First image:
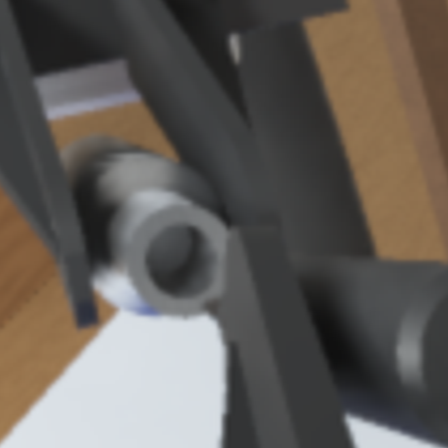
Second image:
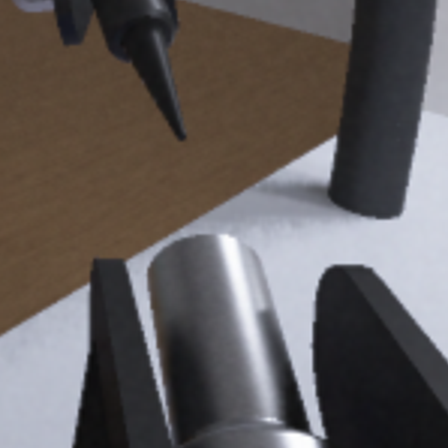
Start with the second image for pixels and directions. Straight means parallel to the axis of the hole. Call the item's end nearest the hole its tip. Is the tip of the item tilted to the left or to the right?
The tip is tilted to the right.

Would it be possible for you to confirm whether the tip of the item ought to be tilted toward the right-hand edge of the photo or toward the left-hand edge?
It ought to be tilted toward the left-hand edge.

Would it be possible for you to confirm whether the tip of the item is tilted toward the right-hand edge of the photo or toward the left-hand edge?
It is tilted toward the right-hand edge.

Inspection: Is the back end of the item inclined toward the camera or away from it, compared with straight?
The back end is inclined 6° toward the camera.

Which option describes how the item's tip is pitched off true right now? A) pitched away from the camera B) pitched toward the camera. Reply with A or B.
A

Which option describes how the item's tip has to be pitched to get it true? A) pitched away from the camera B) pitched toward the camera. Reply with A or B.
B

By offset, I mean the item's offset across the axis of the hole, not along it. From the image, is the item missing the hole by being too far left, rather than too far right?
No

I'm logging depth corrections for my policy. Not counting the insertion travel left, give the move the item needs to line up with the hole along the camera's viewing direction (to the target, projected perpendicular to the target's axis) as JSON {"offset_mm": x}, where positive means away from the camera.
{"offset_mm": -1.5}

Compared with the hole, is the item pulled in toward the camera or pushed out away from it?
Pushed out
